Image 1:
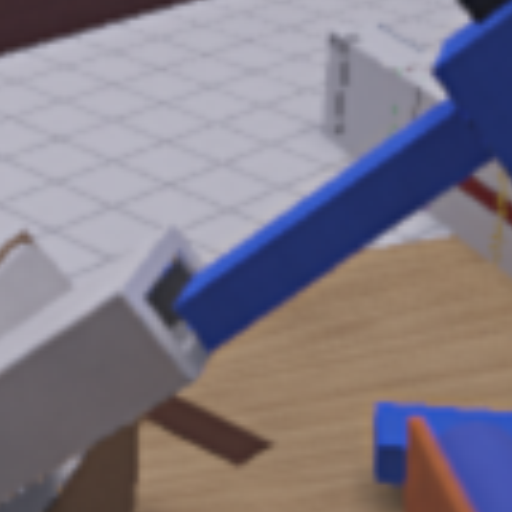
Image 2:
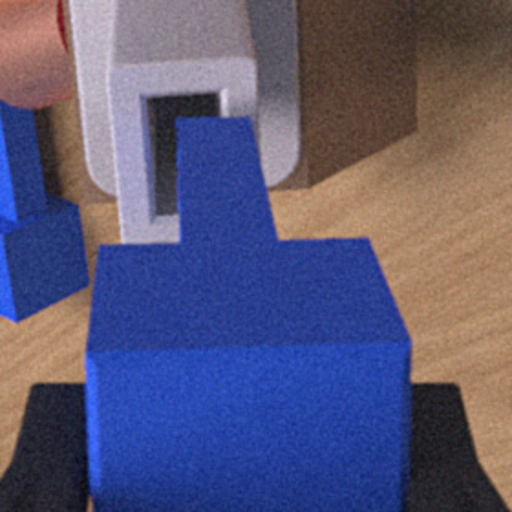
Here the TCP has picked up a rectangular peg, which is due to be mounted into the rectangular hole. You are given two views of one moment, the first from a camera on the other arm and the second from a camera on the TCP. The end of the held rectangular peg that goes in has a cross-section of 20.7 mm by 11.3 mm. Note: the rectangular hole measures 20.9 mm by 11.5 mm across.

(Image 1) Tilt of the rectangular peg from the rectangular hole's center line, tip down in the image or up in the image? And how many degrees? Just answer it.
2° down
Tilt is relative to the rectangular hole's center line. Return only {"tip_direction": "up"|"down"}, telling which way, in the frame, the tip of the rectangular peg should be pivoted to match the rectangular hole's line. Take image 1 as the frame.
{"tip_direction": "up"}
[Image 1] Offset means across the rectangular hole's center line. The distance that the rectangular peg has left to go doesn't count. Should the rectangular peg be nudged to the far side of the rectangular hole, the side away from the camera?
Yes
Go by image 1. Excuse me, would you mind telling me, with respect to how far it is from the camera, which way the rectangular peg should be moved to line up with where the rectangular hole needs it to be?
Farther from the camera
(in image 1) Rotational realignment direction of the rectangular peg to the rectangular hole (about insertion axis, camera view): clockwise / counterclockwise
counterclockwise
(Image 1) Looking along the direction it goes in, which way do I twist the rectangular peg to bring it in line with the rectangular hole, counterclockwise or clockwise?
Twist it 3° counterclockwise.
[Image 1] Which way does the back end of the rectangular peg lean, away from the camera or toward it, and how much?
Away from the camera, 8 degrees.
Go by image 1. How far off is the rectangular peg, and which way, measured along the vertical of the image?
4.4 mm toward the bottom
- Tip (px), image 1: (201, 313)
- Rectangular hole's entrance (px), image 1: (182, 298)
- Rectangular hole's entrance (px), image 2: (187, 158)
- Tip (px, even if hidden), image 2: (214, 180)
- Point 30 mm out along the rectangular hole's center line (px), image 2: (193, 250)
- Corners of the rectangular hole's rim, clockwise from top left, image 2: (145, 99), (220, 94), (227, 214), (156, 219)
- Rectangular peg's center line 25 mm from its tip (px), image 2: (220, 234)
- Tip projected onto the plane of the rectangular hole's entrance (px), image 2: (213, 172)
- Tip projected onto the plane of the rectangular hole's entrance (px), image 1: (190, 320)
